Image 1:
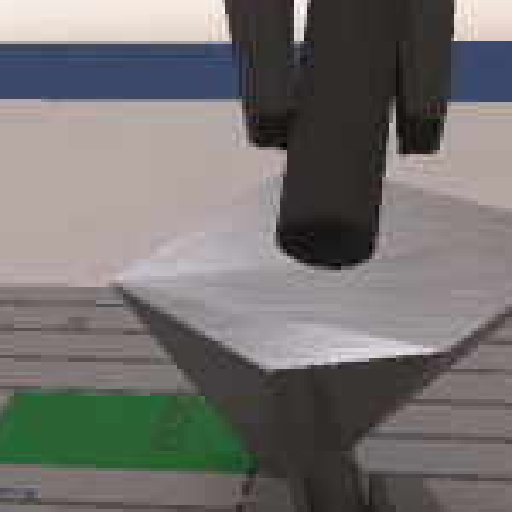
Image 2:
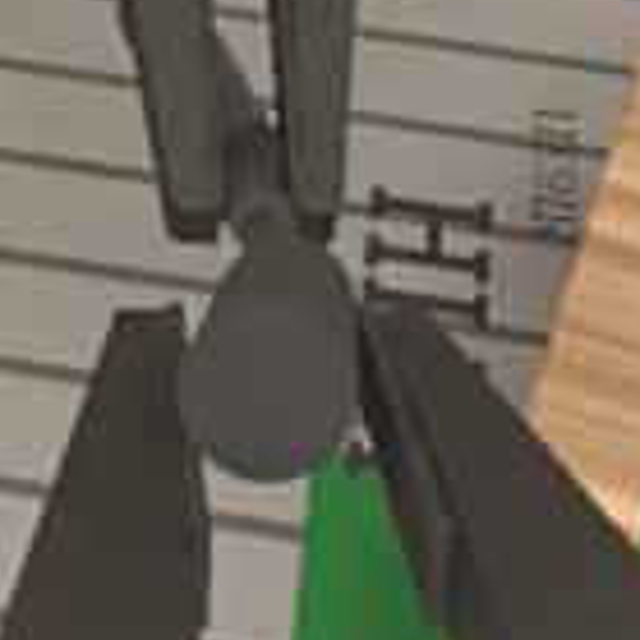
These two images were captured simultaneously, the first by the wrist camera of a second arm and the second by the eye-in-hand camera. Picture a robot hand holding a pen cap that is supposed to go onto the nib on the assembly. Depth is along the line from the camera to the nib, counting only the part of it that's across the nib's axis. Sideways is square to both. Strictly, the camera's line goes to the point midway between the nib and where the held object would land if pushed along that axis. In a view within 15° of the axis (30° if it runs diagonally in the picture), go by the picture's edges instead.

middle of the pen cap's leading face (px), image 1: (325, 244)
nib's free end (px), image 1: (319, 379)
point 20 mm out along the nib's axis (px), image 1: (302, 228)
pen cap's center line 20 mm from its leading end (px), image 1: (345, 86)
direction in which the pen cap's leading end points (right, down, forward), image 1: [-0.14, 0.88, -0.46]
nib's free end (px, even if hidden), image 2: (280, 261)
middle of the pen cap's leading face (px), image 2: (286, 305)
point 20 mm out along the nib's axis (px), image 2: (321, 344)
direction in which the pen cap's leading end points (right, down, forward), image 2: [0.12, -0.05, 0.99]
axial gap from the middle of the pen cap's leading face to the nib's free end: 16 mm
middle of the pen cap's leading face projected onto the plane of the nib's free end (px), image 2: (257, 241)
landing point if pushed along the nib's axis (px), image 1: (341, 367)
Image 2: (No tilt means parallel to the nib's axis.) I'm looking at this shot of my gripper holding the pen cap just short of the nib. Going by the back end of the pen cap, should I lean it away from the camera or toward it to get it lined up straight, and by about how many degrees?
Away from the camera, 15°
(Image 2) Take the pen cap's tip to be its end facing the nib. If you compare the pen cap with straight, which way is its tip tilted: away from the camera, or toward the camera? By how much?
Away from the camera, 15 degrees
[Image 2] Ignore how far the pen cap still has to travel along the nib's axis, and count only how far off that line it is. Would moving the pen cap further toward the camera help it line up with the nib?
No
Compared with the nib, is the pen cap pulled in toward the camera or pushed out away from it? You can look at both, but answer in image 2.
Pulled in
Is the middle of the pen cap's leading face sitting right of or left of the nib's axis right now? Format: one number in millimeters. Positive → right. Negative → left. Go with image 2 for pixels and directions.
-1
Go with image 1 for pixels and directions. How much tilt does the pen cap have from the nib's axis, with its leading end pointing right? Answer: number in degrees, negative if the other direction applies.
-12
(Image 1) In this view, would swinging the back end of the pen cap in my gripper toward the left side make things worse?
No
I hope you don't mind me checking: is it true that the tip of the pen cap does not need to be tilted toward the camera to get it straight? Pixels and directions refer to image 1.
No
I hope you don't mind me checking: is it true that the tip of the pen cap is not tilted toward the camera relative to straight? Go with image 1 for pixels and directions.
Yes
